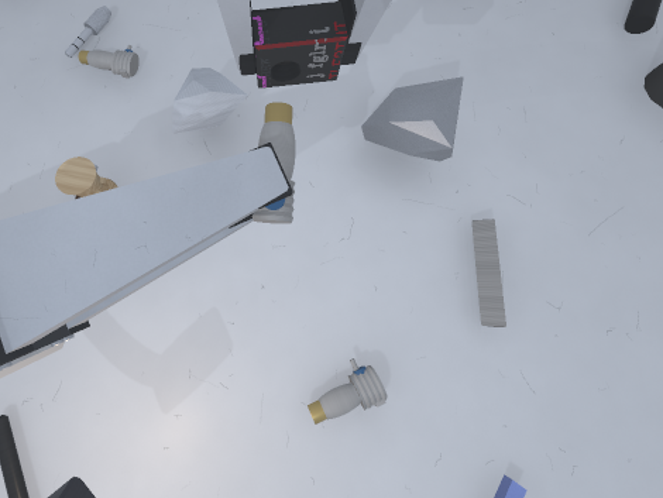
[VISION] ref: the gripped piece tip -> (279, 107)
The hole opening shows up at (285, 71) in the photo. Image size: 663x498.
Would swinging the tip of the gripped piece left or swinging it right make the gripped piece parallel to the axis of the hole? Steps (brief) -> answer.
Tip at (279, 107)
30 mm back along its center line: (274, 183)
If it were straight, that would be at (288, 179)
The difference has a component of 14.8 px left
At about 2.7 px/mm, that's 14.8 / 2.7 = 5.5 mm
Its back end leans asin(5.5 / 30) = 11° that way, so its tip points right
Final answer: Left

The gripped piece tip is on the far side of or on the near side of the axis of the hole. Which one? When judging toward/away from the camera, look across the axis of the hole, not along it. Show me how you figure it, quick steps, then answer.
Tip at (279, 107), hole at (285, 71)
Gap along the axis ≈ 8.9 mm
Pushed straight in, it lands at (276, 87)
Its miss has a component of 14.0 px to the far side
Scale that way ≈ 1.57 px/mm
Offset = 14.0 / 1.57 = 8.9 mm
Final answer: Far side

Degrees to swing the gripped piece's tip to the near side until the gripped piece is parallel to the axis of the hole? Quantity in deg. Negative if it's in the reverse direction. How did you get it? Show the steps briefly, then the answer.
If it were straight, the gripped piece would be seen about 59° from end-on
It's seen about 69° from end-on
Its back end leans 69 - 59 = 10° to the far side, so its tip points to the near side
Final answer: -10

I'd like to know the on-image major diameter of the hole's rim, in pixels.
32 px

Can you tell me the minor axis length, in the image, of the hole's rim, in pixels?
20 px

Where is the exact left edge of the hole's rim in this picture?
(269, 74)

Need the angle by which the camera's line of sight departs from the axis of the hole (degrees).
54°

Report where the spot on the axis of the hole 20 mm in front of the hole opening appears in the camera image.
(292, 119)

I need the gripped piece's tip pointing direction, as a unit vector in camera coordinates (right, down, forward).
[0.06, -0.99, 0.11]

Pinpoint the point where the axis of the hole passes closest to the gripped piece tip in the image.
(288, 92)
